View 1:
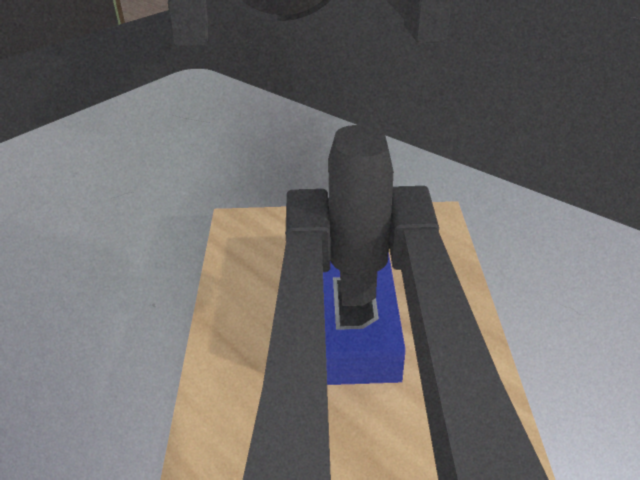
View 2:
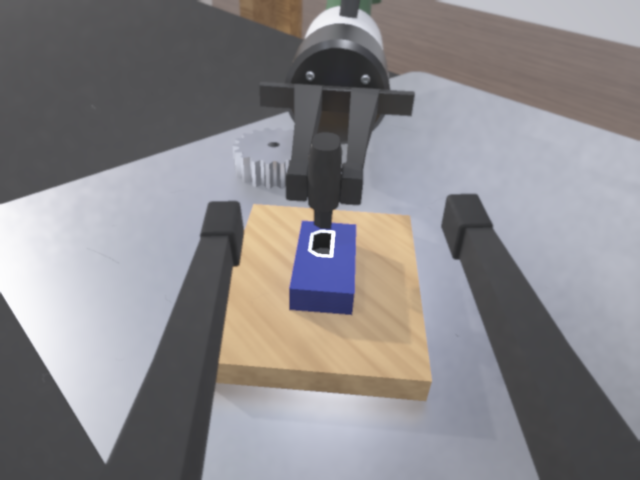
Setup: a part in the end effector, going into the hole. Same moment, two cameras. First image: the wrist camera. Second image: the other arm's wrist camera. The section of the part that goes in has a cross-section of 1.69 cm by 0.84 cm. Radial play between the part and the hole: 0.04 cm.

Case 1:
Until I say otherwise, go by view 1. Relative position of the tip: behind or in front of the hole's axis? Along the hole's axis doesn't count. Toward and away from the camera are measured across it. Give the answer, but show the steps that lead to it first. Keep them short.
View 1: tip at (357, 283), hole at (355, 301)
View 2: tip at (323, 217), hole at (321, 243)
Let g be the gap along the axis, d the offset away from view 1's camera, and s the offset to the right in view 1
s ≈ 0.4 mm
In view 1 it looks 4.5 mm out along the axis: 0.71 g + 0.7 d = 4.5
In view 2 it looks 11.7 mm out along the axis: 0.79 g - 0.61 d + 0.08 s = 11.7
Solving: g = 11.1 mm, d = -4.8 mm
Answer: in front
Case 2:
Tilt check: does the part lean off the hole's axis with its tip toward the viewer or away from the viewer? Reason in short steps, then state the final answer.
If it were straight, the part would be seen about 47° from end-on
It's seen about 50° from end-on
Its tail end leans 50 - 47 = 3° away from the viewer, so its tip points toward the viewer
Answer: toward
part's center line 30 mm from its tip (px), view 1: (359, 179)
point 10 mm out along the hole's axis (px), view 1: (355, 274)
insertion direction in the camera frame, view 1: [0.01, 0.78, 0.63]
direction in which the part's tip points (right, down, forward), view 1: [0.01, 0.81, 0.58]
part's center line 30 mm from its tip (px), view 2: (325, 161)
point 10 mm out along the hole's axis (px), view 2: (322, 225)
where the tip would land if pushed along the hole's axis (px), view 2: (322, 236)
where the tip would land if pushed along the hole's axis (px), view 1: (356, 314)
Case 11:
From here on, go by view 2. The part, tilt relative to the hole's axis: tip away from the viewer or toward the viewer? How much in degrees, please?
away, 3 deg
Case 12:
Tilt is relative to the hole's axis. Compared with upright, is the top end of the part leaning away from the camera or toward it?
toward
